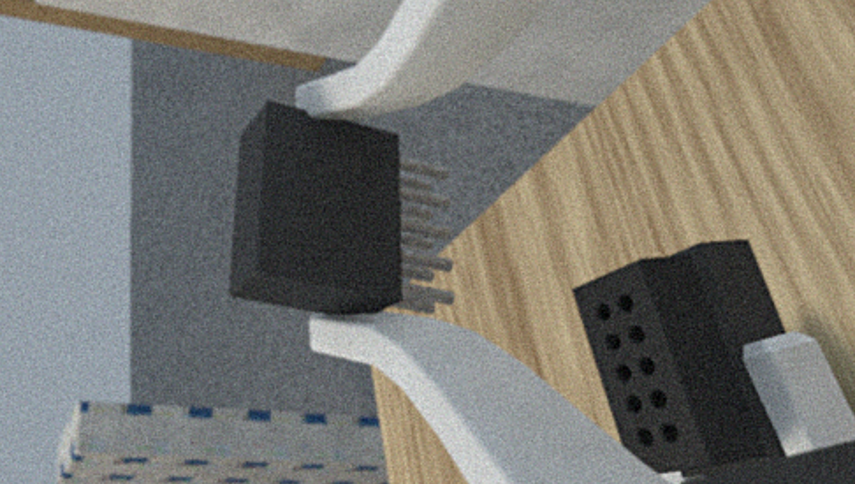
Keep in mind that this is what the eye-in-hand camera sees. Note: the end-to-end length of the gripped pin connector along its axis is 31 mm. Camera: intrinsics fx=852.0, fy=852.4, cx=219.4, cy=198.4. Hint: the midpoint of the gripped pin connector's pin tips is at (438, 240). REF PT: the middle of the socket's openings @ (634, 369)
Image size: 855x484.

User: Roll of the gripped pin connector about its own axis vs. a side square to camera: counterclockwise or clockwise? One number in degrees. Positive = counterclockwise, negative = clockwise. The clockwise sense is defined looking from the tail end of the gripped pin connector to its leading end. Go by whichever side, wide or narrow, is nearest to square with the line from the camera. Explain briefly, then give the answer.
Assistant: Across its leading end, its midline runs from (436, 175) to (441, 309)
Square to the camera, that would run from (454, 169) to (422, 310)
So it's rolled about 27° counterclockwise
Final answer: +27

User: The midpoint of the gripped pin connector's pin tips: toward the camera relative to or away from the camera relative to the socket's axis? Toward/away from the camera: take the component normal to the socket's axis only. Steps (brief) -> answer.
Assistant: Leading end at (438, 240), socket at (634, 369)
Gap along the axis ≈ 31.2 mm
Pushed straight in, it lands at (598, 230)
Its miss has a component of 12.5 px away from the camera
Scale that way ≈ 4.74 px/mm
Offset = 12.5 / 4.74 = 2.6 mm
Final answer: Away

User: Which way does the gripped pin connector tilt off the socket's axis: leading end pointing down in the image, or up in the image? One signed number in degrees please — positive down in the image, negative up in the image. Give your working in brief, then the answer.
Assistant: Leading end at (438, 240)
30 mm back along its center line: (256, 199)
If it were straight, that would be at (257, 251)
The difference has a component of 52.4 px up in the image
At about 6.99 px/mm, that's 52.4 / 6.99 = 7.5 mm
Its tail end leans asin(7.5 / 30) = 14° that way, so its leading end points down in the image
Final answer: +14

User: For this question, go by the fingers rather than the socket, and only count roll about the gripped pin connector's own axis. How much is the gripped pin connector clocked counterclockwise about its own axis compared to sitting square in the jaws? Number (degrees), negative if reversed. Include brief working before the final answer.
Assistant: Across its leading end, its midline runs from (436, 175) to (441, 309)
Square in the fingers, that would run from (450, 169) to (427, 312)
So it's rolled about 20° counterclockwise
Final answer: +20
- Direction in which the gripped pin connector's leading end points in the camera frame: [0.94, 0.21, 0.27]
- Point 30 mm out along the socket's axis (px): (477, 391)
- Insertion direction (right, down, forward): [0.94, -0.03, 0.35]
